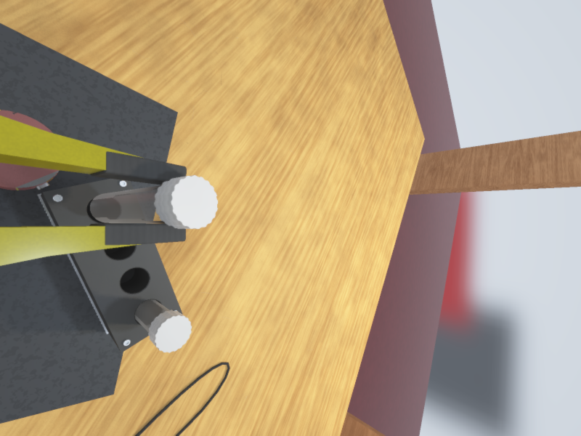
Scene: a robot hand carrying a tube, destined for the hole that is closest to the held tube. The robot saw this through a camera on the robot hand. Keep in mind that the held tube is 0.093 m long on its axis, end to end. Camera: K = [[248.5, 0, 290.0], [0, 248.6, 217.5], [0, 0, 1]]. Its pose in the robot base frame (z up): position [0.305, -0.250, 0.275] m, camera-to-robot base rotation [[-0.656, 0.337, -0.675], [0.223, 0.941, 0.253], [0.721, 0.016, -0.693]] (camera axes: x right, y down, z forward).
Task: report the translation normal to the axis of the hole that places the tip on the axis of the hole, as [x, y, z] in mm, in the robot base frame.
[-2.0, 1.5, 0.0]
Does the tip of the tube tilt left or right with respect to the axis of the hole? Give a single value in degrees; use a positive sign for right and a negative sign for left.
-10
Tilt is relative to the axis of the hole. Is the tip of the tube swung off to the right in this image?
No.
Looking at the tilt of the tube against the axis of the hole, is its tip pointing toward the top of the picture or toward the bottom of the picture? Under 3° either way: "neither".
neither
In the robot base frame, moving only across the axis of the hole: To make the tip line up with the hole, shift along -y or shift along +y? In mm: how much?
1 mm +y
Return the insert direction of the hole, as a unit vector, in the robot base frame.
[0.00, 0.00, -1.00]
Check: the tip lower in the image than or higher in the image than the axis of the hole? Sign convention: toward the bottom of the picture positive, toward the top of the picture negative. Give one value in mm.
-1
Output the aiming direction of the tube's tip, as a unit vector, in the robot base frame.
[0.18, -0.04, -0.98]
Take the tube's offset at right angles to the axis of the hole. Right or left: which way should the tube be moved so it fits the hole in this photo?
right
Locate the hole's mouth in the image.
(104, 209)
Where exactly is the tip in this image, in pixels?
(107, 208)
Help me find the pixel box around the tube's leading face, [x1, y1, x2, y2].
[91, 195, 121, 221]
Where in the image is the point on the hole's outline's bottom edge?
(104, 223)
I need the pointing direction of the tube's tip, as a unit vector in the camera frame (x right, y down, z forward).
[-0.83, 0.01, 0.55]
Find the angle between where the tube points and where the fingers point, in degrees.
90
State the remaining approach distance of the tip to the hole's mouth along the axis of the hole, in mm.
Can't tell exactly when looking along the axis: about 11 to 35 mm. A look from the side would help.
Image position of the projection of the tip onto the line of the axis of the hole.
(111, 209)
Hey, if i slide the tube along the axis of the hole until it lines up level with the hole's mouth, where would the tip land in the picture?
(100, 208)
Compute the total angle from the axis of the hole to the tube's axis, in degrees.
11
